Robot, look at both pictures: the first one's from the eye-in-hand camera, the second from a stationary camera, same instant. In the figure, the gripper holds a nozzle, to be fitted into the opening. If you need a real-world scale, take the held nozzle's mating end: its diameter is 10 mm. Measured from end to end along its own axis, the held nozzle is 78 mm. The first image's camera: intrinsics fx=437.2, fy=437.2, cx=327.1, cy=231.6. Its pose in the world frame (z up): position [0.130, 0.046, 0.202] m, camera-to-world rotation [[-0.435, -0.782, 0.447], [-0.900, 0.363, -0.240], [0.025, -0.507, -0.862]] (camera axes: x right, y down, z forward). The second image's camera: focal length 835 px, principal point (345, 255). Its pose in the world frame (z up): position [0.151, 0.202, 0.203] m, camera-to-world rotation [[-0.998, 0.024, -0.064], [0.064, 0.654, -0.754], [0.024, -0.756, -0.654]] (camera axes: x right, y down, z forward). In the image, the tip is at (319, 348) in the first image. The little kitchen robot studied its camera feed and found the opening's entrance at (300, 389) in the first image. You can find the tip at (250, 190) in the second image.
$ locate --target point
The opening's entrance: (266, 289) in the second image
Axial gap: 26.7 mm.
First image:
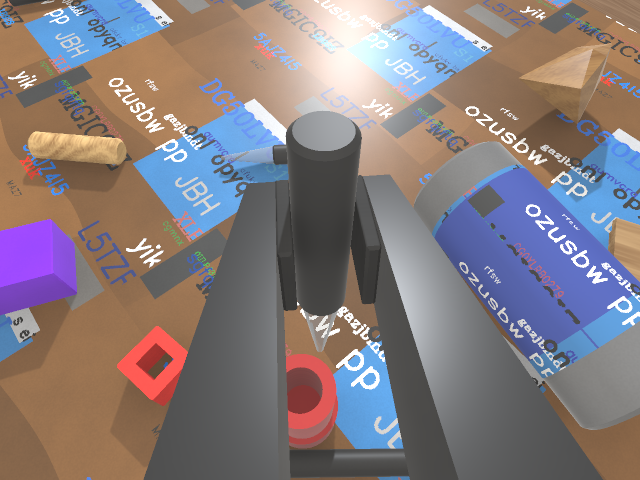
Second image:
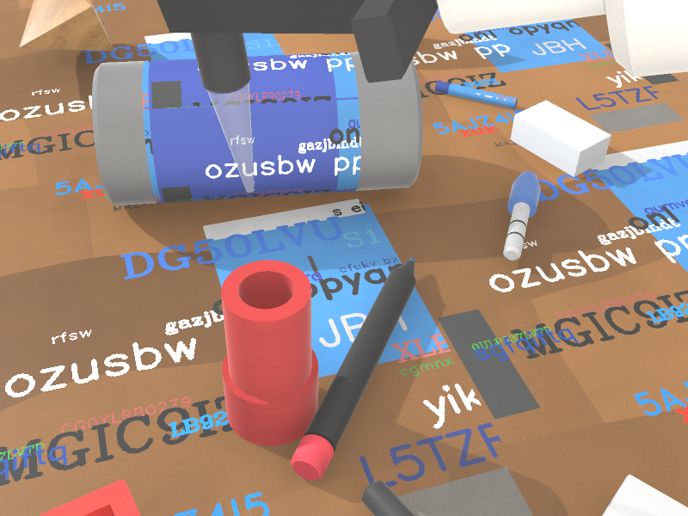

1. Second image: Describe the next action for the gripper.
Swing the nozzle's upper end 7° right and 4° to the near side, pivoting on its tip. Move the nozzle 2.6 mm right and 8.5 mm to the near side. Then slide it straight in.
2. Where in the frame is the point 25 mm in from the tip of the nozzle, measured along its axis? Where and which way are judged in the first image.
(320, 306)
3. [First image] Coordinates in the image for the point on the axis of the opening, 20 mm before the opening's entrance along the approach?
(298, 376)
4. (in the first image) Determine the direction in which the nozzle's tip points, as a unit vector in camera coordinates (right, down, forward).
[-0.02, 0.62, 0.78]
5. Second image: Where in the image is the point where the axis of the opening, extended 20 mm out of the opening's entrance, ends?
(263, 231)
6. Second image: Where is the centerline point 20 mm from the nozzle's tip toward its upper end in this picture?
(235, 120)
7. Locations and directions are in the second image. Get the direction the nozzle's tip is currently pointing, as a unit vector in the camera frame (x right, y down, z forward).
[0.11, 0.78, 0.61]
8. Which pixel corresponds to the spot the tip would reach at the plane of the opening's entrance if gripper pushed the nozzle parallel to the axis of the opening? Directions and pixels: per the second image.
(255, 269)
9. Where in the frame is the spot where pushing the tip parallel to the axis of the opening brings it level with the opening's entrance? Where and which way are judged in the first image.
(319, 370)
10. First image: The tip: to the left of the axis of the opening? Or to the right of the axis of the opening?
Right
